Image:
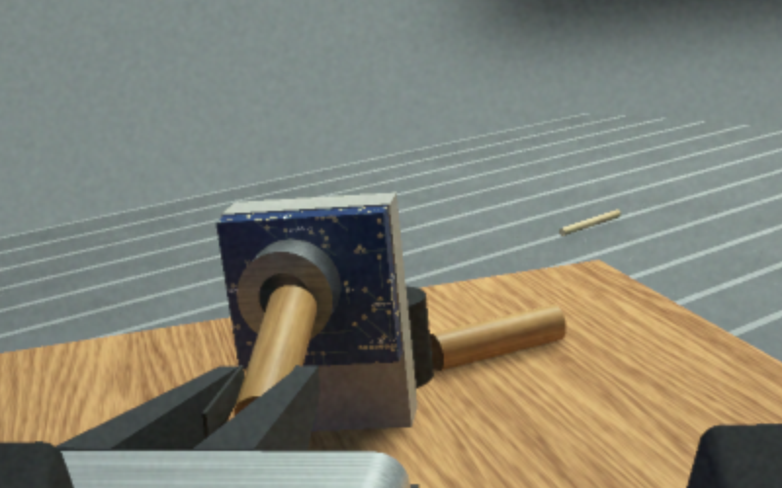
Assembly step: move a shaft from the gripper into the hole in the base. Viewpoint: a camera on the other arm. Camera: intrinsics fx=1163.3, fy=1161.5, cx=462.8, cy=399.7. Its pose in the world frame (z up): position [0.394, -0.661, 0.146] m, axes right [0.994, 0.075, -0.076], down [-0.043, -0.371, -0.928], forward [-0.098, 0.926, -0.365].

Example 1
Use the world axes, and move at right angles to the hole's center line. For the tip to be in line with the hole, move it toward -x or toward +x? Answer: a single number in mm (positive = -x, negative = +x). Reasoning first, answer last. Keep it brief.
Move to the right ≈ -2.8 mm, along [1.00, 0.00, -0.08]
Move toward the bottom of the picture ≈ -1.6 mm, along [-0.08, 0.00, -1.00]
x: -2.8 × 1.0 + -1.6 × -0.08 = -2.7 mm
Answer: 2.7

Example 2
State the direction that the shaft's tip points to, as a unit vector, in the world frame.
[-0.01, 0.96, 0.27]

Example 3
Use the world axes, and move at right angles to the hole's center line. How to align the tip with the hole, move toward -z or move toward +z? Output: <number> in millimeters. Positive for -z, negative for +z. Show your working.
Move to the right ≈ -2.8 mm, along [1.00, 0.00, -0.08]
Move toward the bottom of the picture ≈ -1.6 mm, along [-0.08, 0.00, -1.00]
z: -2.8 × -0.08 + -1.6 × -1.0 = 1.8 mm
Answer: -1.8

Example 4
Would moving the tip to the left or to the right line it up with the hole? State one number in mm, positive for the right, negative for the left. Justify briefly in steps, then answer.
Tip at (292, 306), hole at (284, 298)
Gap along the axis ≈ 2.1 mm
Pushed straight in, it lands at (294, 304)
Its miss has a component of 9.5 px to the right
Scale that way ≈ 3.35 px/mm
Offset = 9.5 / 3.35 = 2.8 mm
Answer: -2.8

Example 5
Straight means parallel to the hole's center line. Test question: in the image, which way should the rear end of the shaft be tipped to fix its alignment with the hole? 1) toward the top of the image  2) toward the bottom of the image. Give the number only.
1

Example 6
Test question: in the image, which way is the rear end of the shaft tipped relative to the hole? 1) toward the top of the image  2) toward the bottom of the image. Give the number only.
2

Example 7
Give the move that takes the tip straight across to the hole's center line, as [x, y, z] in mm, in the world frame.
[-2.7, 0.0, 1.8]

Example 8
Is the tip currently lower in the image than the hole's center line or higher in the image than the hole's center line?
Lower

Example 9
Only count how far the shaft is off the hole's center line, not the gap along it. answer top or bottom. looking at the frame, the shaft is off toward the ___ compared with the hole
bottom

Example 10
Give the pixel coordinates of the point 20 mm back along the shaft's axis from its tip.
(281, 345)

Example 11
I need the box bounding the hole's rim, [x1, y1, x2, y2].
[258, 273, 310, 323]

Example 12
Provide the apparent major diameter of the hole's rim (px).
53 px

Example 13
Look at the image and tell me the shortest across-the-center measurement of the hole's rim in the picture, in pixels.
48 px

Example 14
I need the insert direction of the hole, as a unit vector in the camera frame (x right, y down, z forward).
[0.08, -0.37, 0.93]

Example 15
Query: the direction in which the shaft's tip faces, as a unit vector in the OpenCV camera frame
[0.04, -0.61, 0.79]

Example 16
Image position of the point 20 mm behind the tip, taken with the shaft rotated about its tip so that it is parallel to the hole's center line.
(277, 327)

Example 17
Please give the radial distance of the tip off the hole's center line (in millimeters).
3.3 mm
